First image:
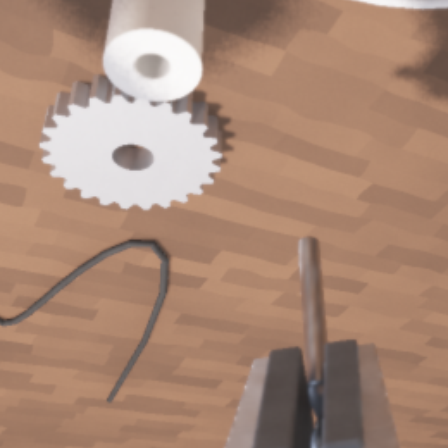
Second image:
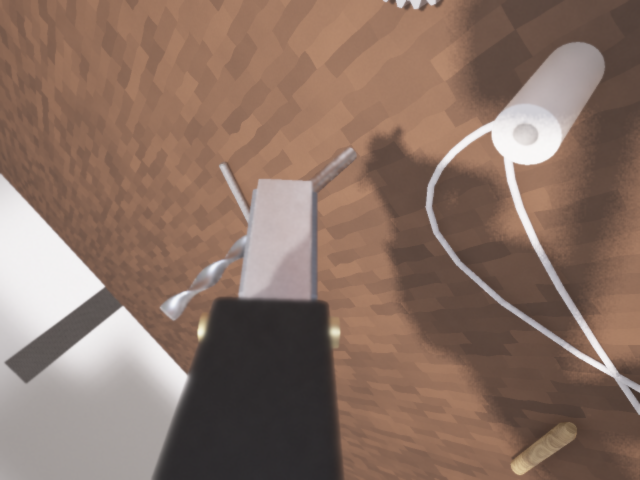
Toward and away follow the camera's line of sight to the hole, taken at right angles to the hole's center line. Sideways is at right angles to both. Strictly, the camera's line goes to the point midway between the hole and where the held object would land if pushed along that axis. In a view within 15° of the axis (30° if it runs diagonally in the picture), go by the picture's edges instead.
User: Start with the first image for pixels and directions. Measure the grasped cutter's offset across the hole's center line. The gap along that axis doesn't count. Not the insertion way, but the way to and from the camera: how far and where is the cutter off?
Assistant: 34.6 mm too far from the camera
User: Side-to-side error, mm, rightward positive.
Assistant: 28.0 mm
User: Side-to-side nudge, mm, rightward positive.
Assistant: -28.0 mm
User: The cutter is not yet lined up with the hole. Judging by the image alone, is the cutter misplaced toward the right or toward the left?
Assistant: Toward the right
